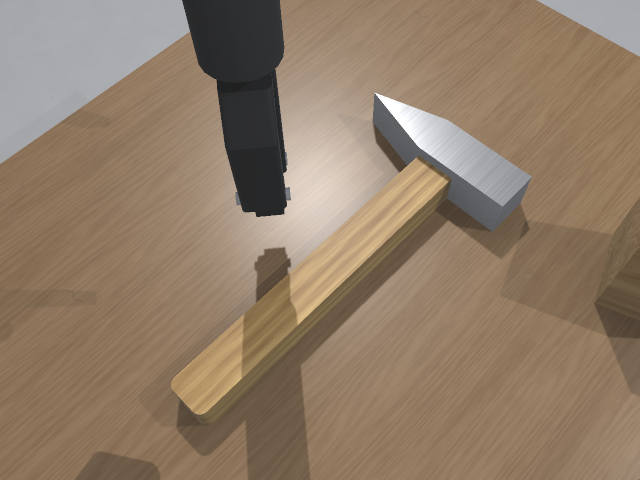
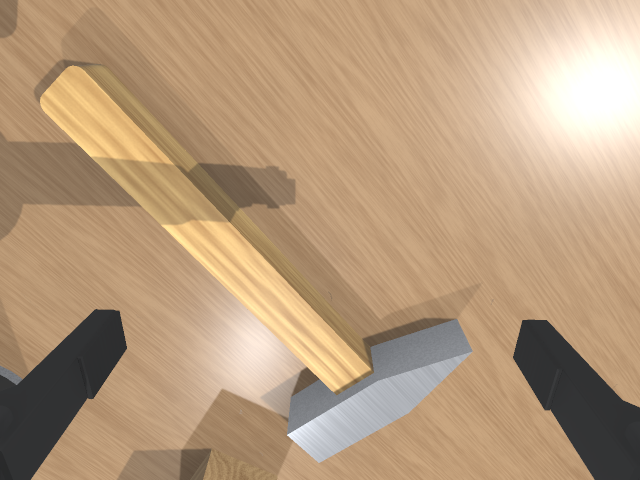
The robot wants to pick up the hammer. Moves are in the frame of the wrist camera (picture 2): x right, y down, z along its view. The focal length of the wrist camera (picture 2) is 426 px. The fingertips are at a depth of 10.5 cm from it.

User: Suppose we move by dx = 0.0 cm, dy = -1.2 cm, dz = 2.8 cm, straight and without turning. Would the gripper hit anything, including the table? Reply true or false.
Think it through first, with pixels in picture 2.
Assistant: Path of the gripper's tip: (320, 334) to (321, 274)
Height above the table: 10.1 cm to 7.0 cm
Nothing is in the way.
Answer: false

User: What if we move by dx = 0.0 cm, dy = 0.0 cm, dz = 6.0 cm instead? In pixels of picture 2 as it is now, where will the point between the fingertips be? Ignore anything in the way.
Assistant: (320, 299)

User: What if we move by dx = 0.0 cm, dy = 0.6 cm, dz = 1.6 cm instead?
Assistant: (320, 344)
